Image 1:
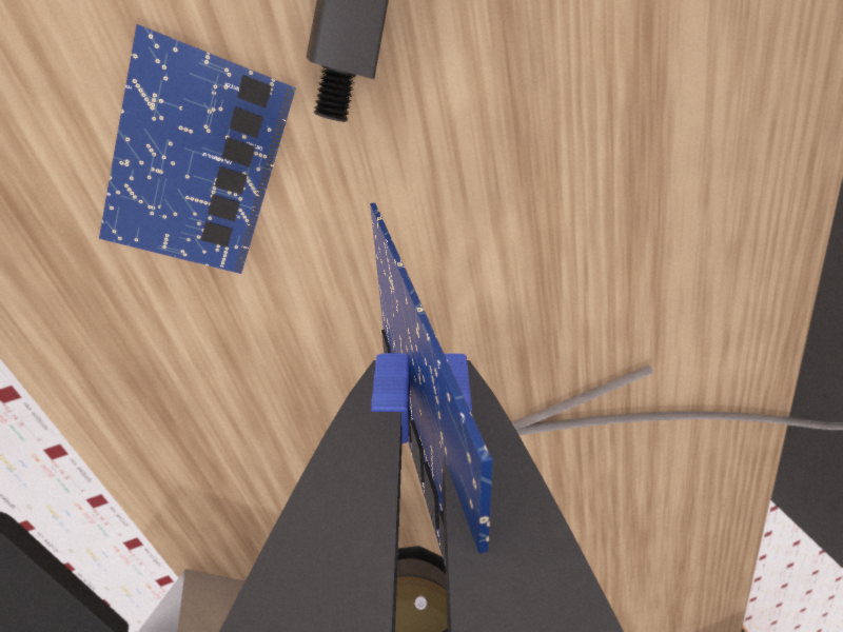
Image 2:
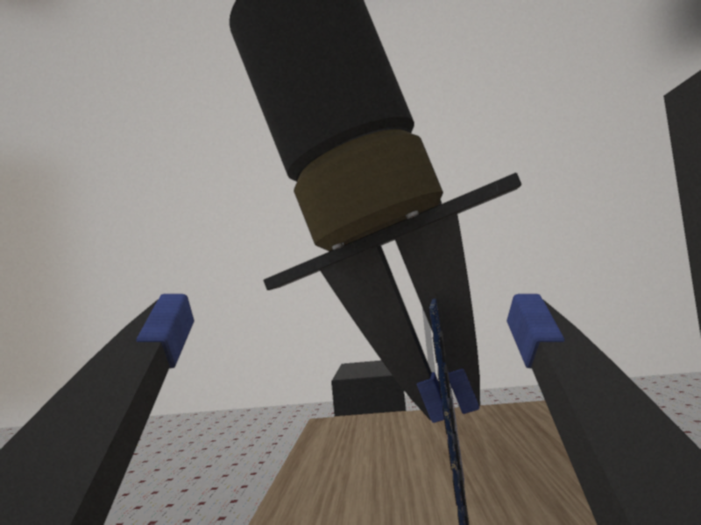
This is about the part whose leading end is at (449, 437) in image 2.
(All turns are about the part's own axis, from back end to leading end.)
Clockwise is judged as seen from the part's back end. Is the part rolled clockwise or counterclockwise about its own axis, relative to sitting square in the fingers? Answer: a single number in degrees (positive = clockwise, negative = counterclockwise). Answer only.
-14

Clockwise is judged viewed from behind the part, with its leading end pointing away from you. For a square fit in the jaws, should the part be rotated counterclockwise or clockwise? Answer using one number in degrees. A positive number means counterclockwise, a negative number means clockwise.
-14
